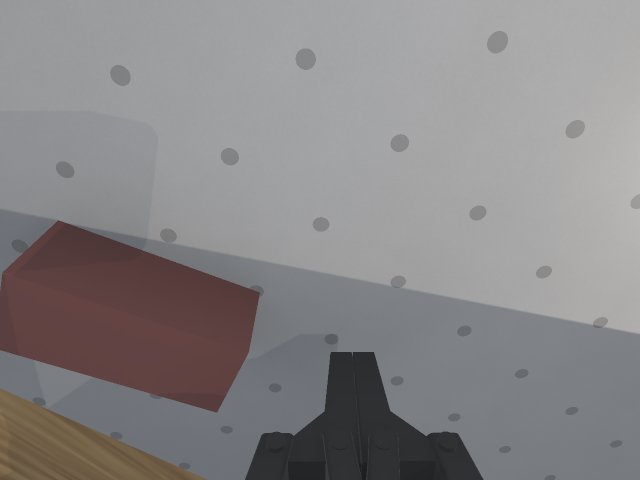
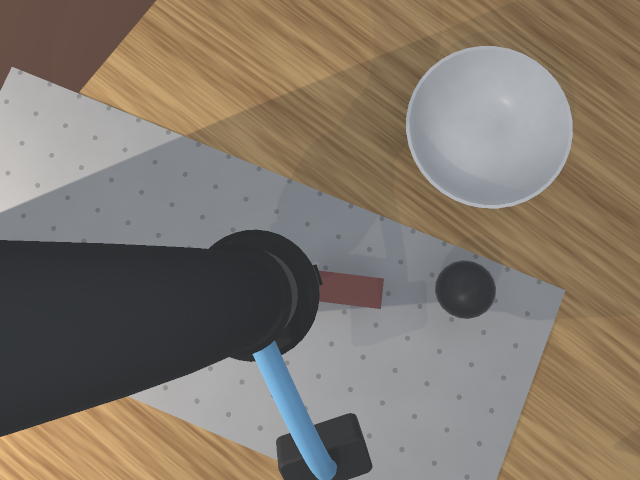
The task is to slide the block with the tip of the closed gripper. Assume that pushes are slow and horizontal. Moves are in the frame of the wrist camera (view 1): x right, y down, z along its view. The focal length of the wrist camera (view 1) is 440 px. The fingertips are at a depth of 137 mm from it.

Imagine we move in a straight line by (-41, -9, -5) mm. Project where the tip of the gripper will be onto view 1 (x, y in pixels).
(215, 351)

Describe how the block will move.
It slides along with almost no turn.

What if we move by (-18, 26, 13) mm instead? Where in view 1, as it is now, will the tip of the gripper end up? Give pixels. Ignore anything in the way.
(296, 439)

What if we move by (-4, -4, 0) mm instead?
(338, 363)

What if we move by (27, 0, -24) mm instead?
(462, 403)

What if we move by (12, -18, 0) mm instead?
(389, 317)
